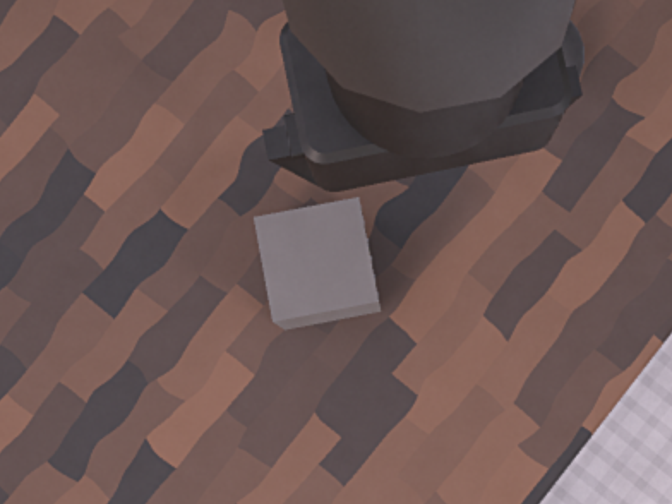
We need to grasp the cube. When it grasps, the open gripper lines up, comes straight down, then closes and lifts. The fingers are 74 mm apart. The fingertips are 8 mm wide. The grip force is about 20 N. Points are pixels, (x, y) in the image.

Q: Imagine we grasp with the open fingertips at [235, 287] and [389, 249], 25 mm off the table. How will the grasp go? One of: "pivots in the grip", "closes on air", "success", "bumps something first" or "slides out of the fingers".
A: success
